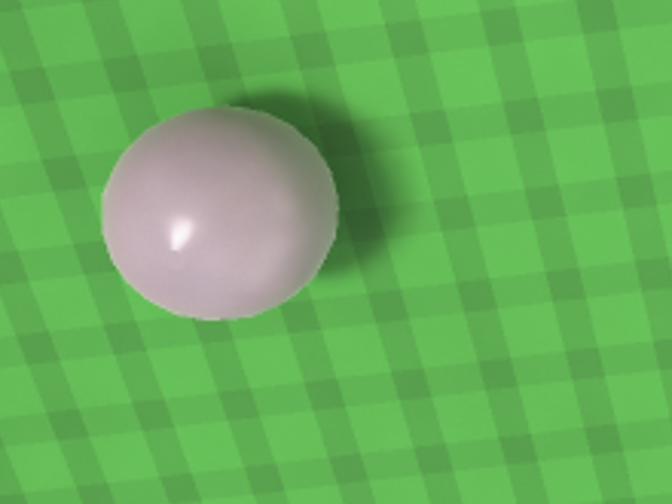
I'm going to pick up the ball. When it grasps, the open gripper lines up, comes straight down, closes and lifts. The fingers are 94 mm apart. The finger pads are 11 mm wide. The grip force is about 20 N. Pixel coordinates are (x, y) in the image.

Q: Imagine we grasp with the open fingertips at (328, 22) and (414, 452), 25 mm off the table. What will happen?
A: The fingers miss it, and close on air.
